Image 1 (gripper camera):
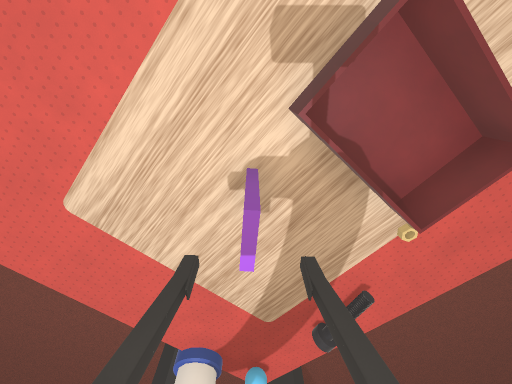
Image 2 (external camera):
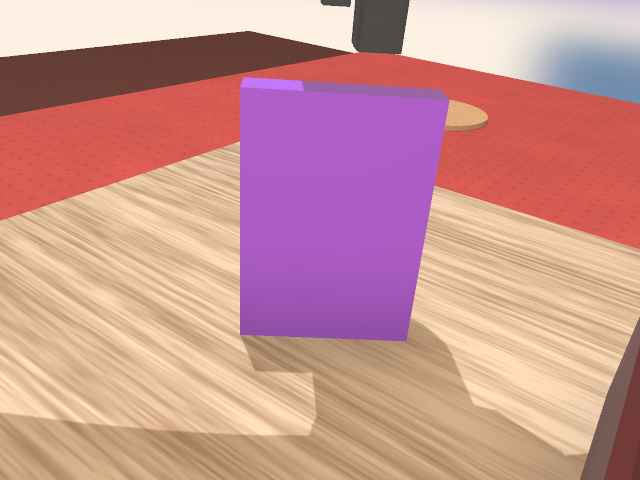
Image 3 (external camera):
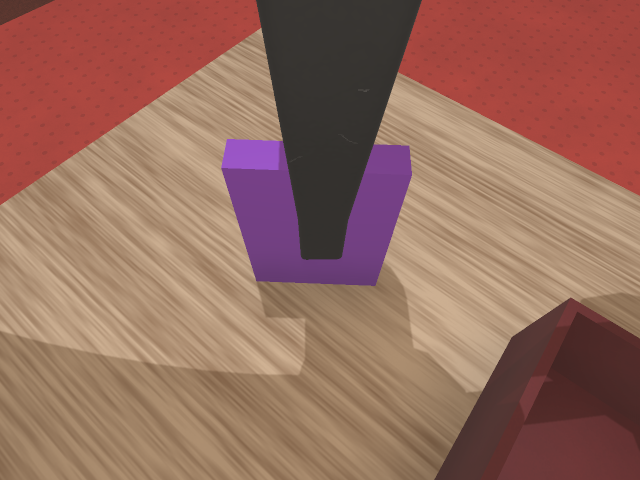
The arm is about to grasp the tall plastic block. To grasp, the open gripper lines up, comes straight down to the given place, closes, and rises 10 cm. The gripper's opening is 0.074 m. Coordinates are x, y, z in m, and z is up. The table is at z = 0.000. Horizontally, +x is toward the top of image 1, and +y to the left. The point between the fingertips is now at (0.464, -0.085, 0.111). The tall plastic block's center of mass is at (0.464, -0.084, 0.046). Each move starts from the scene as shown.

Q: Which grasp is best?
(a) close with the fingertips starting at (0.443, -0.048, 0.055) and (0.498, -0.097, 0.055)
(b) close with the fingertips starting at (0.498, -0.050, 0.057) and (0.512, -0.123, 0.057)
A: (a)

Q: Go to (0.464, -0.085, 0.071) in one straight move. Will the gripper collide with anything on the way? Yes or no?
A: No

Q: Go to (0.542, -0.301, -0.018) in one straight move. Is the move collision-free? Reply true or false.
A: false

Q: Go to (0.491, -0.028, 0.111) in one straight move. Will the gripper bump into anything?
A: No.

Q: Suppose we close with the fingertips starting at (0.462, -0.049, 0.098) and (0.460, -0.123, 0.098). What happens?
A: The fingers miss it, and close on air.

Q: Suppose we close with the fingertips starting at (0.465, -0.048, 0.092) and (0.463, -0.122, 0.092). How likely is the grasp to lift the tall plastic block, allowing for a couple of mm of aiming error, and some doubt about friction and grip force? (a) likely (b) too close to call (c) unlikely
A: b
